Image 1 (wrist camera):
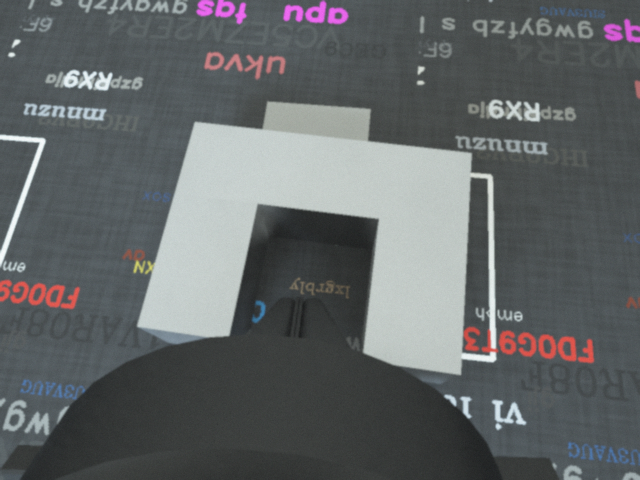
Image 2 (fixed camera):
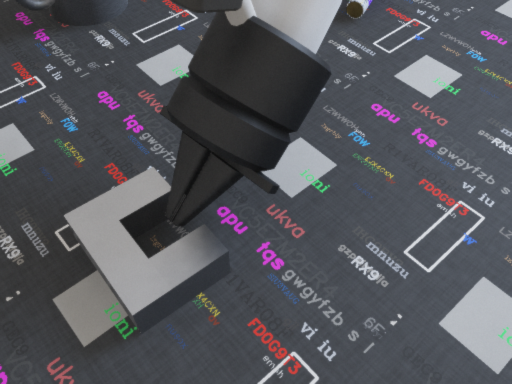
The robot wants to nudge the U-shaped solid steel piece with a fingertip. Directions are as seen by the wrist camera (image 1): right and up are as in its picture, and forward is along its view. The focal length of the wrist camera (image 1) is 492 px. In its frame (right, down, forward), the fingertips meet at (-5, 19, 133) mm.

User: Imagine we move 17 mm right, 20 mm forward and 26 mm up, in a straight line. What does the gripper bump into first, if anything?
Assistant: The U-shaped solid steel piece

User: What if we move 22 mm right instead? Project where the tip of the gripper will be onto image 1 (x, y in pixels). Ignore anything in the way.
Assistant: (381, 309)

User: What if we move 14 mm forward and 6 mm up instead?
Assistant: (302, 281)

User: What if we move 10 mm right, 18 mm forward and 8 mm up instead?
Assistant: (334, 276)
